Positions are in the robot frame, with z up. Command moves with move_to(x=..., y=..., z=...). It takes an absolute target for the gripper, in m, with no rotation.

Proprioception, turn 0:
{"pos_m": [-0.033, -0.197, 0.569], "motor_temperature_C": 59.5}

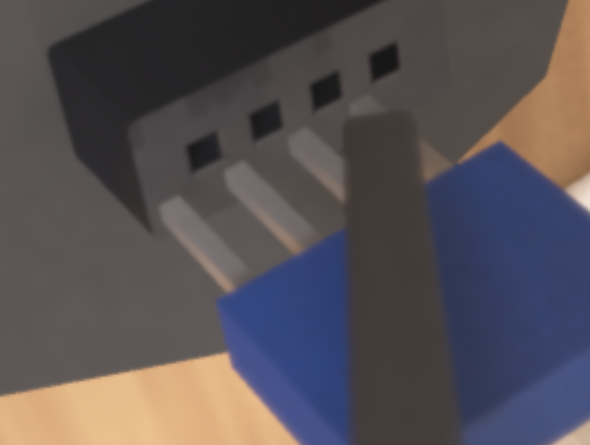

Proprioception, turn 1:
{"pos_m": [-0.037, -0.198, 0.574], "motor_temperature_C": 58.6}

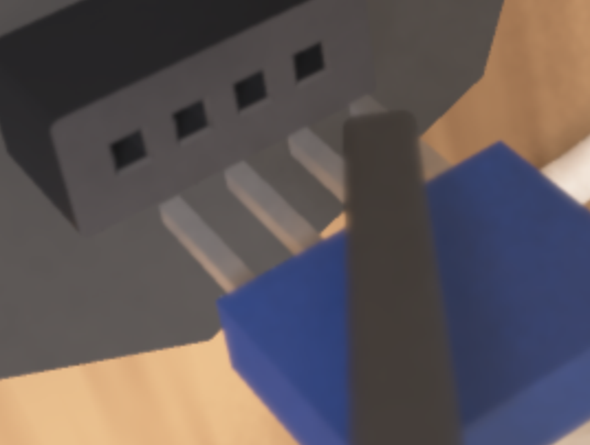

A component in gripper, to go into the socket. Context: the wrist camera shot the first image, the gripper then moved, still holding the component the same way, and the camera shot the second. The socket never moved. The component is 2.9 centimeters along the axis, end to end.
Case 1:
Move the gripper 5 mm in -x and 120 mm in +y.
move_to(x=-0.042, y=-0.078, z=0.574)
